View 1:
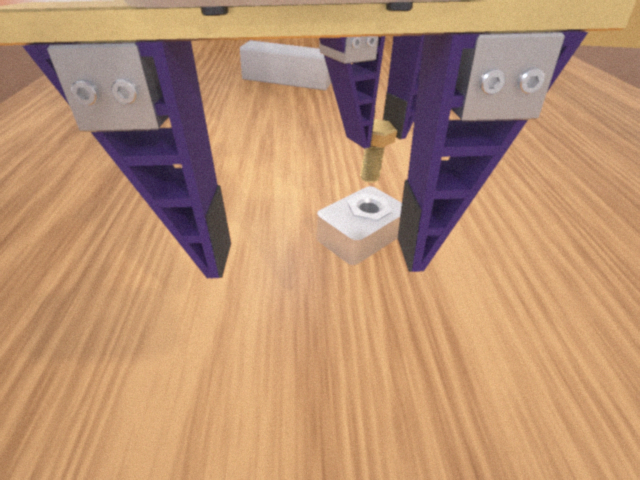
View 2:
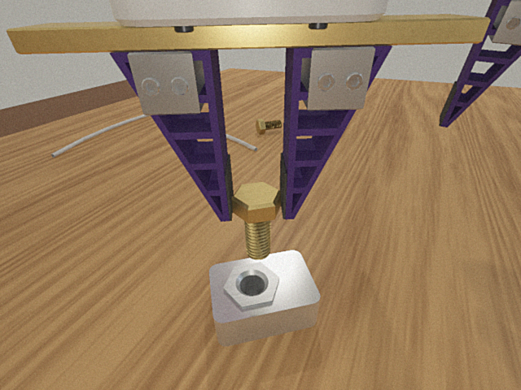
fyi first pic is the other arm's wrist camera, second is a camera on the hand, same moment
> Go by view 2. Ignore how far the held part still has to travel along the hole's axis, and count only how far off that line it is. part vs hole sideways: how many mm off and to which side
3.8 mm, right
